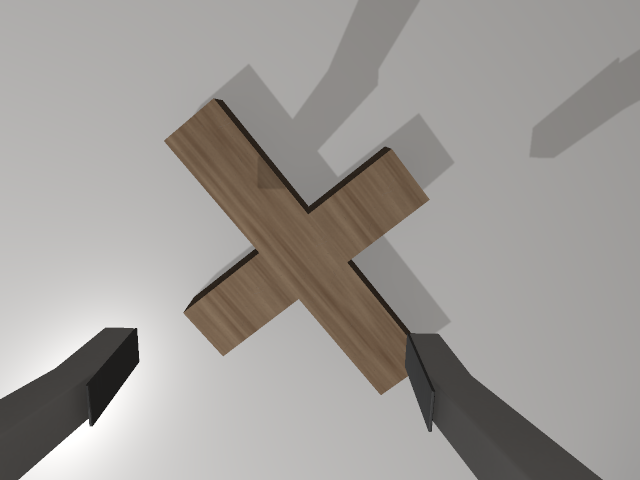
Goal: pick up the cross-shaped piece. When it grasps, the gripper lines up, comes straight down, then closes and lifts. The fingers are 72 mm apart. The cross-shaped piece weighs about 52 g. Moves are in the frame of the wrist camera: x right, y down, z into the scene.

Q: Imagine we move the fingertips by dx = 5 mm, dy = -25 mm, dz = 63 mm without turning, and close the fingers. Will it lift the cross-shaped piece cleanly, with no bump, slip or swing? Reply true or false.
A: true

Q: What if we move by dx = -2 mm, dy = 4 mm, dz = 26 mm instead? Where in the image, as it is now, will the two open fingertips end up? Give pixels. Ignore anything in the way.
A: (160, 340) and (384, 344)
